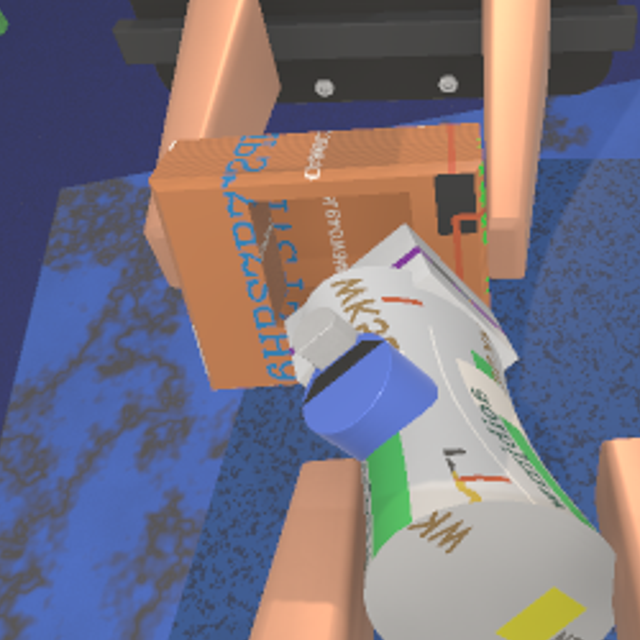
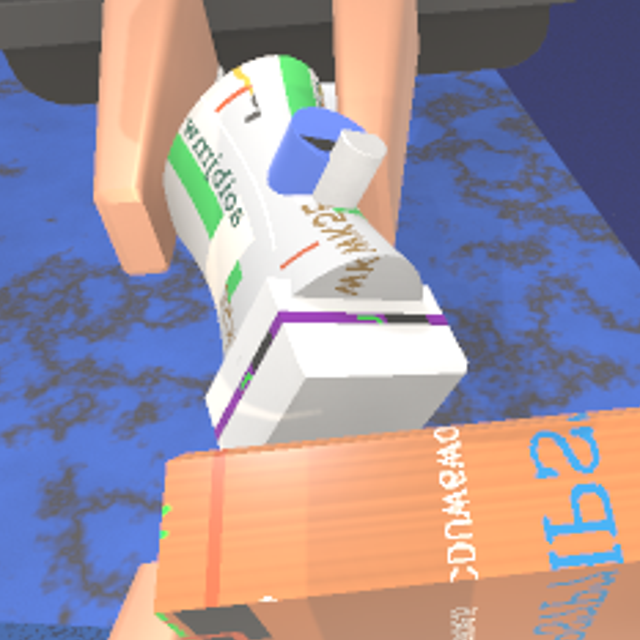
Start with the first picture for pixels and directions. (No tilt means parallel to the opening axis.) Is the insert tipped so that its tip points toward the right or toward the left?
Its tip points toward the left.

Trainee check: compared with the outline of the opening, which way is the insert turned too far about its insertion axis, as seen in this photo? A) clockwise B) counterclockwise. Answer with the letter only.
B

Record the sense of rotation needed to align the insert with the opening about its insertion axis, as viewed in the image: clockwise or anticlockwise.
clockwise

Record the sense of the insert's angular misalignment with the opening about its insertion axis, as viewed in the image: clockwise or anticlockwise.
anticlockwise

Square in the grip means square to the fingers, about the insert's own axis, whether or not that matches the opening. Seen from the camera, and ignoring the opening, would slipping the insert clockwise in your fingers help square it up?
Yes

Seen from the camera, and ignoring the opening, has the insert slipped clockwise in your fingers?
No

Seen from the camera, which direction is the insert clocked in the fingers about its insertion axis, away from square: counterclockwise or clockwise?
counterclockwise

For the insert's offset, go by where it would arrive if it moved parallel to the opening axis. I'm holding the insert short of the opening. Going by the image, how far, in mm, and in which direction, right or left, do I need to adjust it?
9 mm, left

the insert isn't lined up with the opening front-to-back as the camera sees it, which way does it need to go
forward, toward the camera

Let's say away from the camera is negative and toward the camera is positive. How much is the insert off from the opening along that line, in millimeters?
-1 mm

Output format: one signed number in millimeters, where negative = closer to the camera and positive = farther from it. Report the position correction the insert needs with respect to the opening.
-1
